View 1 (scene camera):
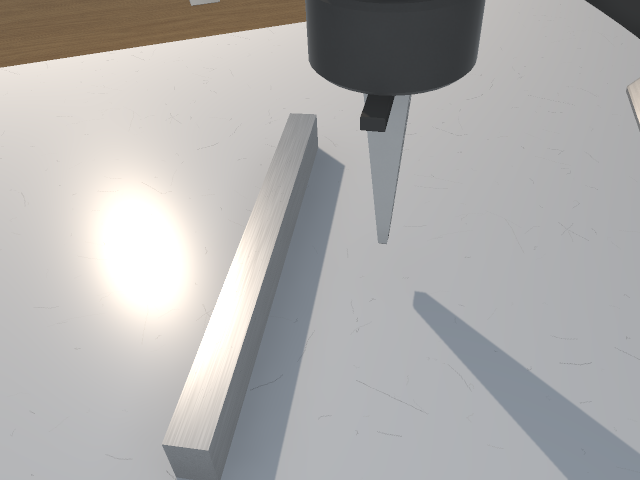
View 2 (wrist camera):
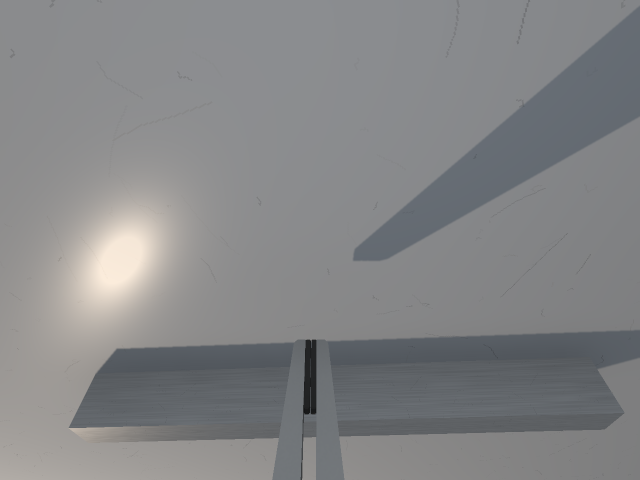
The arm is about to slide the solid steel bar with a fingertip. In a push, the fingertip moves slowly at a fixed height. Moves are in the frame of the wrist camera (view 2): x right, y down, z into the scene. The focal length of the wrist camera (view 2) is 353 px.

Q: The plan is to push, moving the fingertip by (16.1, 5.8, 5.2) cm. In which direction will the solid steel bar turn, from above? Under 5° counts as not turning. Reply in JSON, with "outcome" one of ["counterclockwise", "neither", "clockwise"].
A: {"outcome": "clockwise"}

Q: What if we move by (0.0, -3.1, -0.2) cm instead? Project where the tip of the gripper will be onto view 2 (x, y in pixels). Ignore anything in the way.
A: (311, 258)
